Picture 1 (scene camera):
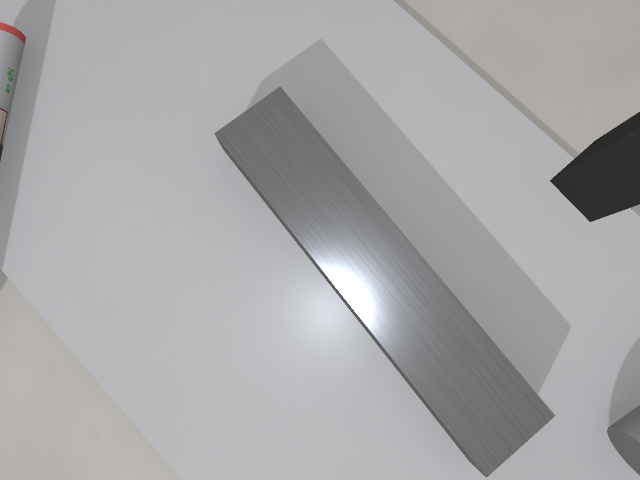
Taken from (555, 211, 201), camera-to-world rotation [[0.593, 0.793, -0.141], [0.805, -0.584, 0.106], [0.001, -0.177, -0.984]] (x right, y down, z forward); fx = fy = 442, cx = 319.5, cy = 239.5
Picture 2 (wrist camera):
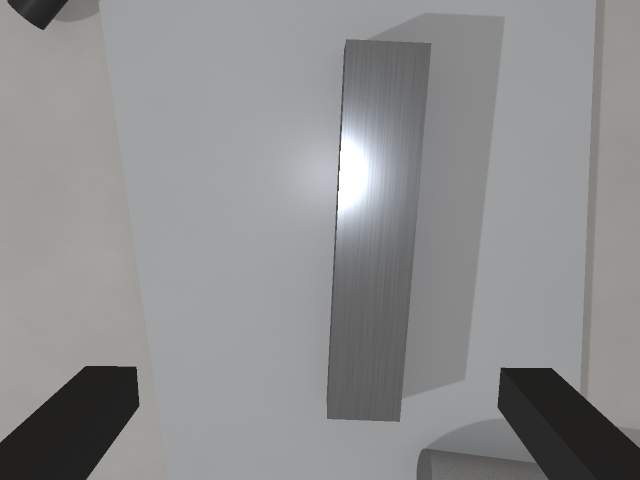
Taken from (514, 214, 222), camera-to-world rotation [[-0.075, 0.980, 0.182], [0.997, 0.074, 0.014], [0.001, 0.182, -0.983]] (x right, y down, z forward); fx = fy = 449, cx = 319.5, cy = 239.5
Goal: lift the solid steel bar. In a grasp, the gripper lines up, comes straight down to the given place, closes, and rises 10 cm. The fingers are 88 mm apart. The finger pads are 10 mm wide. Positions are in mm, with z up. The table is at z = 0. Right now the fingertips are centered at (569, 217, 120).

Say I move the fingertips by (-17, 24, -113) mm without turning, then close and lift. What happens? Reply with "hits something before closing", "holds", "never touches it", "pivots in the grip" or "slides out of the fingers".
holds

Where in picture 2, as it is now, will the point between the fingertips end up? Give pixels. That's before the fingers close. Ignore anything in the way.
(371, 240)

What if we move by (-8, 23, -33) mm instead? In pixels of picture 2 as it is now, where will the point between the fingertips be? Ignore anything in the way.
(392, 313)

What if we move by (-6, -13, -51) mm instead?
(284, 294)
